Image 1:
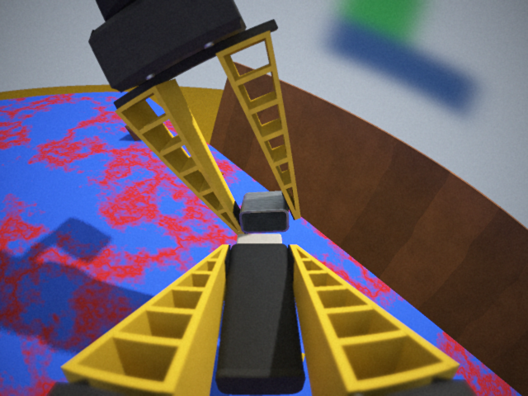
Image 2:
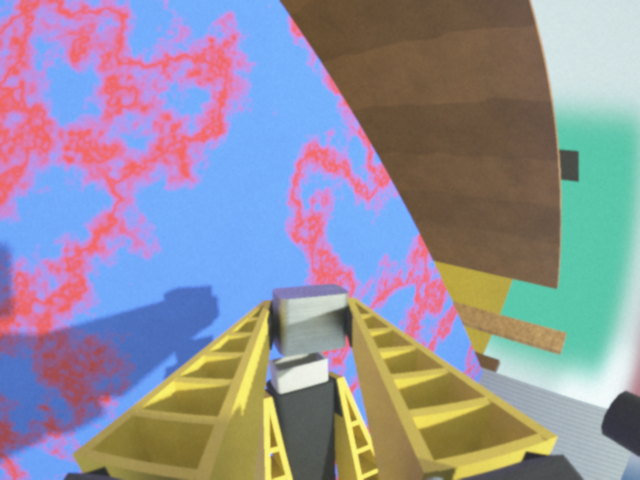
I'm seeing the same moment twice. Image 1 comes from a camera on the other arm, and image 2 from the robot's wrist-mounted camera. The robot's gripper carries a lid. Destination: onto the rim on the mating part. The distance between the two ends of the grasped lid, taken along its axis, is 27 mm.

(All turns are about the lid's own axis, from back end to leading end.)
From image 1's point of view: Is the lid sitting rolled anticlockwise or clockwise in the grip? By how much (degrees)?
19° clockwise
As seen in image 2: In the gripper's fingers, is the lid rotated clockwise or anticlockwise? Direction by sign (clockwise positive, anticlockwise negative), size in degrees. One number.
-19
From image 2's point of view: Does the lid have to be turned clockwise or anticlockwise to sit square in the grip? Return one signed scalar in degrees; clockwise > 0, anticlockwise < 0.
19
